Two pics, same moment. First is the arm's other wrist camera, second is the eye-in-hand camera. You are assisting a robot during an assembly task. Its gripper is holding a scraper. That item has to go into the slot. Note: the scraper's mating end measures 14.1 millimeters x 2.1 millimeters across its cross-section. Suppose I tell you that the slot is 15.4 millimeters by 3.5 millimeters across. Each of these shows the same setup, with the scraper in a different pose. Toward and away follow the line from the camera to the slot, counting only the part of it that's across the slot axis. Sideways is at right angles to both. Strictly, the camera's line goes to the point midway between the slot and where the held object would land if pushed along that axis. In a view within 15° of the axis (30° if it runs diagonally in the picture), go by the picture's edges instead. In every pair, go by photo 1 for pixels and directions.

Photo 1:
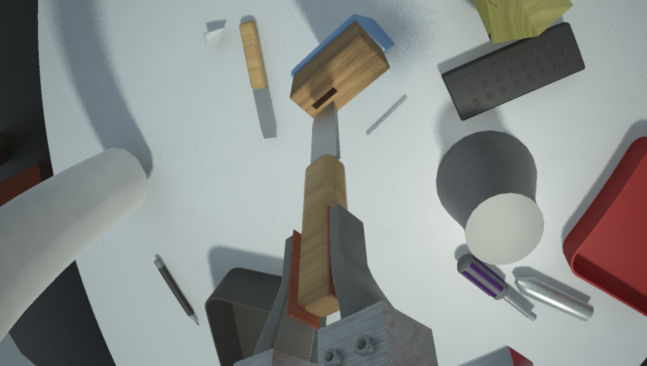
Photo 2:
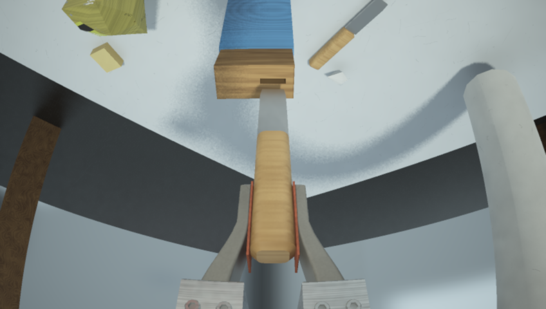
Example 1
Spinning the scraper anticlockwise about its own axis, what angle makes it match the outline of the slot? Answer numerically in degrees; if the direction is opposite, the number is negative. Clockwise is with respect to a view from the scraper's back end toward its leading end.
0
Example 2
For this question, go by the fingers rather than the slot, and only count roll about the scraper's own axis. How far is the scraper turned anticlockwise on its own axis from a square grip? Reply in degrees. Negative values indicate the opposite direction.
0
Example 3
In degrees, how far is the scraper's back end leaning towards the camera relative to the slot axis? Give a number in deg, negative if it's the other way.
0

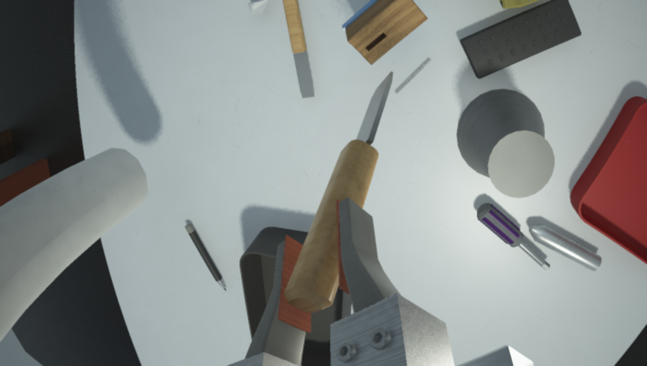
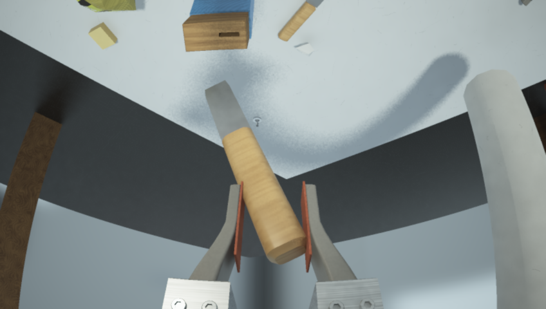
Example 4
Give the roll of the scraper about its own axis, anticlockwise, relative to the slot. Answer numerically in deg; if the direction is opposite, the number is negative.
17
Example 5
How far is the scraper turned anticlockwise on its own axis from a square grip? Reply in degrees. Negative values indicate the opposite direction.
16
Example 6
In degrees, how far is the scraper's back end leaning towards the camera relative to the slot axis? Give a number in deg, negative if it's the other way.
-3
